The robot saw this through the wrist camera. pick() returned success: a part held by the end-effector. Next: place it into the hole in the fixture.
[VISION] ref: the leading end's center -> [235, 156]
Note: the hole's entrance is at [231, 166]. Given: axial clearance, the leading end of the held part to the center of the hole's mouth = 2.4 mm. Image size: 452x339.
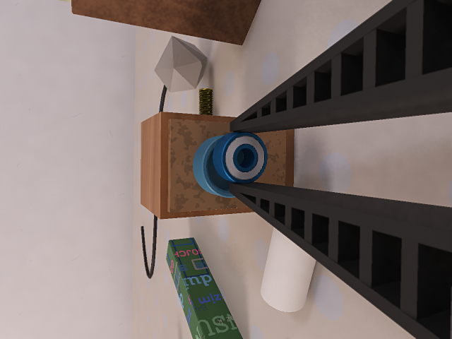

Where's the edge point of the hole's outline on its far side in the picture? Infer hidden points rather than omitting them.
[253, 166]
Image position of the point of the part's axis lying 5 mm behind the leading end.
[242, 157]
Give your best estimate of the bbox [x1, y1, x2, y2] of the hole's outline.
[208, 141, 253, 191]
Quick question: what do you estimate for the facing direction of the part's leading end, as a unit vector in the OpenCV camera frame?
[-0.43, -0.08, 0.90]
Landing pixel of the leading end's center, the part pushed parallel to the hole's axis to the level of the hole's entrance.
[232, 156]
